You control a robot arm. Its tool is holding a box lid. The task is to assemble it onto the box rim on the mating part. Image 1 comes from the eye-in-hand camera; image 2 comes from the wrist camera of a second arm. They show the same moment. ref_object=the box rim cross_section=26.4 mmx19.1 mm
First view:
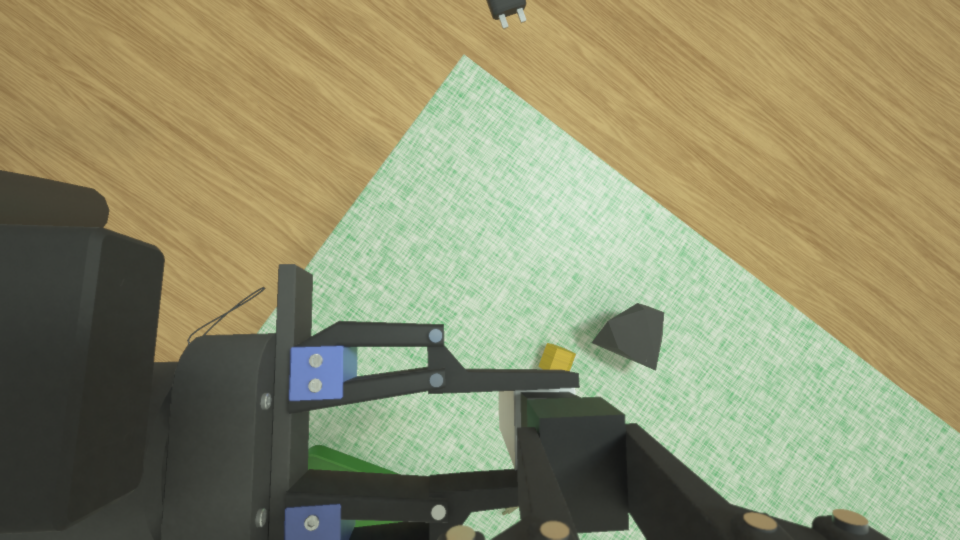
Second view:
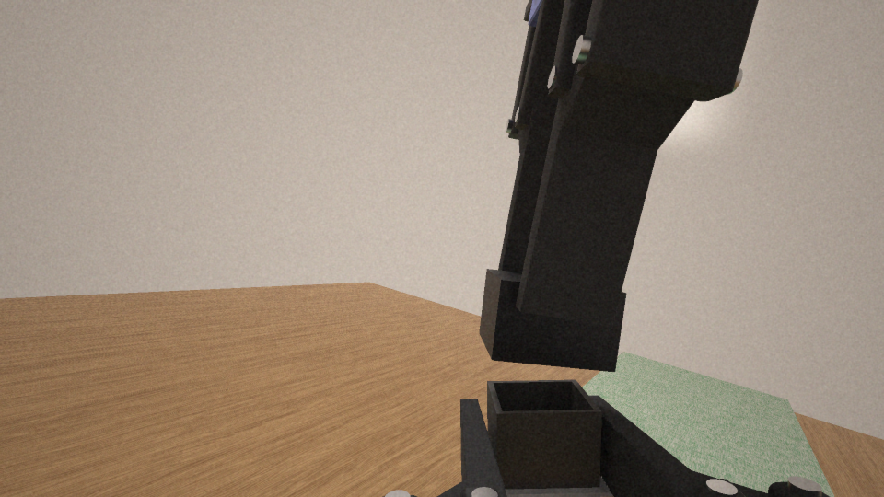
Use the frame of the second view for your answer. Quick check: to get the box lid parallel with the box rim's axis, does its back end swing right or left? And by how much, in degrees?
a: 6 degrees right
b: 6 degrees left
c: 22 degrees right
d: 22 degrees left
b

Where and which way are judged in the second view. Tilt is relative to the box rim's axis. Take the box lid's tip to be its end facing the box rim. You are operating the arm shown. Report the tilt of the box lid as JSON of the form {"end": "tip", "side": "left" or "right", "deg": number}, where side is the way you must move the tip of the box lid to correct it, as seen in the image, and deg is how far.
{"end": "tip", "side": "right", "deg": 6}

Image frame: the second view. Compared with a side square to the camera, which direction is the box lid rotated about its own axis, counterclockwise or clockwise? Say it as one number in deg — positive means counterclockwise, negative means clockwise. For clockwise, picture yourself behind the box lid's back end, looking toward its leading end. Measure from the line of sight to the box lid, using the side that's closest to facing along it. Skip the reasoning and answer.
18

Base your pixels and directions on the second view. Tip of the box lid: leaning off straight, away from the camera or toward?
Toward

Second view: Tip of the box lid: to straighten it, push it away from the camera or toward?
Away

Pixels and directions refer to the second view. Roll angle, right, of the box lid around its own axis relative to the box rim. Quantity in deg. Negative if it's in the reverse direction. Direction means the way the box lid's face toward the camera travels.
1

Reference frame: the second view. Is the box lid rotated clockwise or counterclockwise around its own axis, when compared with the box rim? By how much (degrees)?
Counterclockwise, 1 degree

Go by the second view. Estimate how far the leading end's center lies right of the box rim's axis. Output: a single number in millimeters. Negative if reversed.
0

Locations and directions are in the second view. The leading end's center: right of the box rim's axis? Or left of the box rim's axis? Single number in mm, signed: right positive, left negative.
0

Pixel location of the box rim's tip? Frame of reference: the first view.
[556, 438]

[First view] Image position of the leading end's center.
[565, 447]

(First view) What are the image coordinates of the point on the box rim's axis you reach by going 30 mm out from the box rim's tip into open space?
[578, 462]

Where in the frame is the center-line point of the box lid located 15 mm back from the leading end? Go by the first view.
[579, 467]

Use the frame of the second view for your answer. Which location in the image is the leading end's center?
[540, 351]

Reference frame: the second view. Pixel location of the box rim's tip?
[539, 395]

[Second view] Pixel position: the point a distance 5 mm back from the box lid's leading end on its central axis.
[542, 333]

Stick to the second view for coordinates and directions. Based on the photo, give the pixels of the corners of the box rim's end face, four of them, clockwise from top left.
[487, 381], [575, 379], [602, 411], [496, 413]

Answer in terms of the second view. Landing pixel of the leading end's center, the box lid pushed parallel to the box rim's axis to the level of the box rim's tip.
[539, 394]

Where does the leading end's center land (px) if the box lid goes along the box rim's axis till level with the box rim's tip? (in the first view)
[557, 438]
